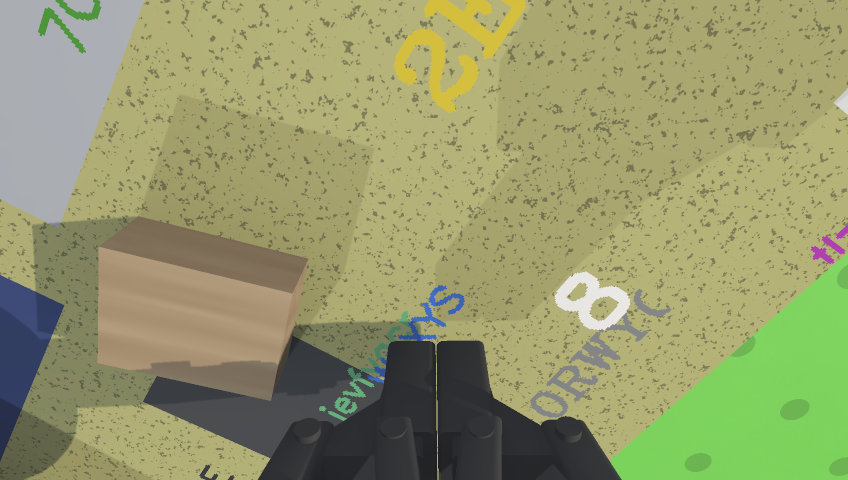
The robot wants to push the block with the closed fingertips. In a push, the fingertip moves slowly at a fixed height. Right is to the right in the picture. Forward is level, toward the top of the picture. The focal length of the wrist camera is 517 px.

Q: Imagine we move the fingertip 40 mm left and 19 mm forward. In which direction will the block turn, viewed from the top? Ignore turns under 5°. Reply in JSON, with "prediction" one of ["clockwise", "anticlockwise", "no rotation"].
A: {"prediction": "anticlockwise"}

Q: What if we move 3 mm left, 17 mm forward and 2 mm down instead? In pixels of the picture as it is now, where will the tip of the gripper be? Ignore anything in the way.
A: [421, 300]

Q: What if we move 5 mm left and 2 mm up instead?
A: [413, 373]
